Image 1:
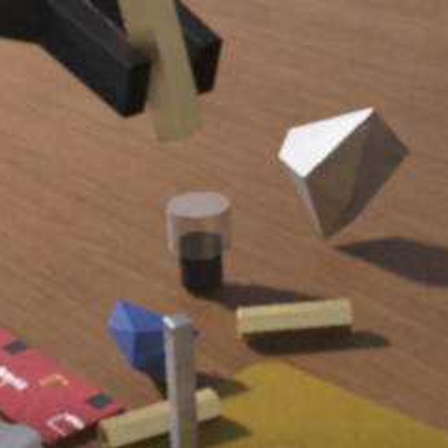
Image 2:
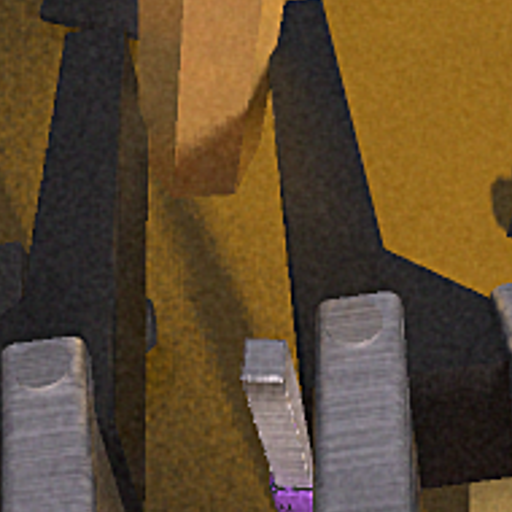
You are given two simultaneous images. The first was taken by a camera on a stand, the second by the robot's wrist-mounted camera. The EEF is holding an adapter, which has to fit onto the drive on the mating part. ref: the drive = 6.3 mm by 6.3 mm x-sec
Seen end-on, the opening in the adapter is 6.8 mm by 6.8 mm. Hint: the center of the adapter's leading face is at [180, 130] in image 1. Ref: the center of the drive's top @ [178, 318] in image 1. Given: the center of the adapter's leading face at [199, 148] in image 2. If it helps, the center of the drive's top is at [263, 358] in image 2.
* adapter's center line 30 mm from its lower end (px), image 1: [148, 13]
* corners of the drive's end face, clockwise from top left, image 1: [165, 317], [182, 312], [190, 320], [173, 325]
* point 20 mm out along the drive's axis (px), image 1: [174, 253]
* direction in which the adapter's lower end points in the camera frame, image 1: [0.30, 0.79, 0.53]
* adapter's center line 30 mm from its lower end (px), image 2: [210, 24]
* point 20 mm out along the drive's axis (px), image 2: [246, 301]
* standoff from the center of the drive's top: 54.8 mm
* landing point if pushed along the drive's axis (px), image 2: [253, 332]
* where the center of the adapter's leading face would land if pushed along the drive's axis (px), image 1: [189, 322]

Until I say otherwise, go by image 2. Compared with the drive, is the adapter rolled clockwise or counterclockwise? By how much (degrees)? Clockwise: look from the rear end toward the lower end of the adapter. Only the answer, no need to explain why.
counterclockwise, 11°

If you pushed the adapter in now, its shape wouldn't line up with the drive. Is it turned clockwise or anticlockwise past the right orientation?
It's turned anticlockwise past it.

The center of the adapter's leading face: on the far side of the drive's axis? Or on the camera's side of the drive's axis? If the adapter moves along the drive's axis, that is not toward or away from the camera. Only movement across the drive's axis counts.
far side

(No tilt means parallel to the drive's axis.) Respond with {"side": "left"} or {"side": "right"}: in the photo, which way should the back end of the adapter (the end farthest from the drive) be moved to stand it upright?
{"side": "left"}

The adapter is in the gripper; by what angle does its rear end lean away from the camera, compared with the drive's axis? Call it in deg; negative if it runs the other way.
-8

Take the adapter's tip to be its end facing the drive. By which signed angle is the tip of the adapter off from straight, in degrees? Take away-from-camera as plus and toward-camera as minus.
+8°

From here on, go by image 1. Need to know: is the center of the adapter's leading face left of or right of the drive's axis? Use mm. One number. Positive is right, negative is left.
3.2
